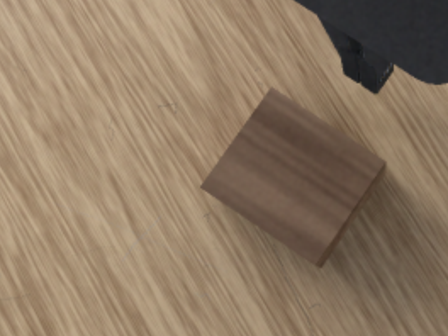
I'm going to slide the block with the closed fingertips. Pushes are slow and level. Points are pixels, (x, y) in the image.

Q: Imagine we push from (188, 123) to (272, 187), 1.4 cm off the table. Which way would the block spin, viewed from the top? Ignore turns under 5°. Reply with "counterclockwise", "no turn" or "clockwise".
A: counterclockwise
